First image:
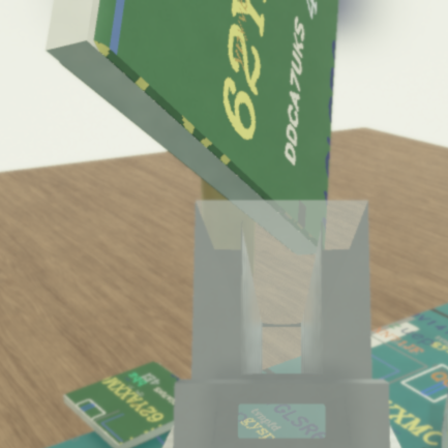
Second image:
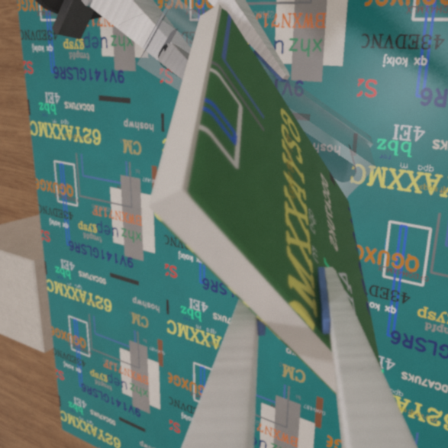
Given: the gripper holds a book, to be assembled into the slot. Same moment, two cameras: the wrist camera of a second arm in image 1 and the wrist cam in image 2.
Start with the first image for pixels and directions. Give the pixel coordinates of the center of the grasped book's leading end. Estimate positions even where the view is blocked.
(226, 182)
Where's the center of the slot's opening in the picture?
(281, 288)
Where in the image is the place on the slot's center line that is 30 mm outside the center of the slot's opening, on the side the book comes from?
(281, 134)
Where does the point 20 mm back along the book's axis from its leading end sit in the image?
(235, 89)
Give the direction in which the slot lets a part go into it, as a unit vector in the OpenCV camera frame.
[0.00, 0.99, -0.17]
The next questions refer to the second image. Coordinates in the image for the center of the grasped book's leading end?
(285, 125)
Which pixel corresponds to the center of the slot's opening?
(264, 119)
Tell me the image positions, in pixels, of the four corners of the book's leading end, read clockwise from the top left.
(201, 19), (222, 6), (348, 204), (331, 211)
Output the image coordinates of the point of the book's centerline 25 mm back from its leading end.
(288, 167)
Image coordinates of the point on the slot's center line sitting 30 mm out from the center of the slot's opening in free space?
(263, 156)
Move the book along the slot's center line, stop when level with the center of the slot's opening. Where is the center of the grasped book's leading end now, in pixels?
(284, 101)
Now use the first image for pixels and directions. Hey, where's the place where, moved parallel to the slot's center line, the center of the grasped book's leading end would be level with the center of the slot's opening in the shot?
(225, 290)
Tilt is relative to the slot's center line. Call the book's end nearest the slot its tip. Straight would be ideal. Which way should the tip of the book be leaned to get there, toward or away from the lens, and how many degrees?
Away from the lens, 4°
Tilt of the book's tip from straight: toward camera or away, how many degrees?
Toward, 4°
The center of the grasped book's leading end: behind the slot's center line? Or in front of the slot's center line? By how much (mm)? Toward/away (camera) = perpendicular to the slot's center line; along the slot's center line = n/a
2 mm behind
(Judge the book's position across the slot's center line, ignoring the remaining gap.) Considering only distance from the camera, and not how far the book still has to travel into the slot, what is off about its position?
It is too far from the camera
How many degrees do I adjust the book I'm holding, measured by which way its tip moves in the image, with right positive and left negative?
4°
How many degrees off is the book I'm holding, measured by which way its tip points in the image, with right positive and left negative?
-4°
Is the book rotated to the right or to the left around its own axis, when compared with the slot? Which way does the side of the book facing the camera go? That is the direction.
left
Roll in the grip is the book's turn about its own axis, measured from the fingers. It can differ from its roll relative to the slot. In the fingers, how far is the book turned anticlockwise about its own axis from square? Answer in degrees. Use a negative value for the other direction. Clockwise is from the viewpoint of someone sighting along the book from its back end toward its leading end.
28
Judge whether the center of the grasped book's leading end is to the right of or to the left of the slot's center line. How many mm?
10 mm left
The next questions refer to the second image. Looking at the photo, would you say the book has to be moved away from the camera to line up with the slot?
Yes
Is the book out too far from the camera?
No
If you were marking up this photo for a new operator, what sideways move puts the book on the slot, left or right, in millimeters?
Left, 8 mm
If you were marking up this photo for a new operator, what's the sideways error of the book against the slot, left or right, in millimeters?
Right, 8 mm
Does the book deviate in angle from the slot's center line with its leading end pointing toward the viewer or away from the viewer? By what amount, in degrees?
5° toward
